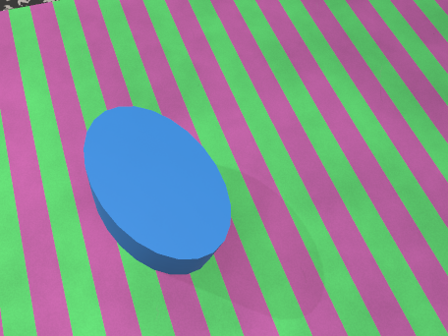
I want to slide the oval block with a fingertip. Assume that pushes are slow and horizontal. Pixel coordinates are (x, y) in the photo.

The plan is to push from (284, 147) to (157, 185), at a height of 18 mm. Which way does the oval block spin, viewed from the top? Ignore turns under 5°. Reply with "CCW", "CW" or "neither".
neither
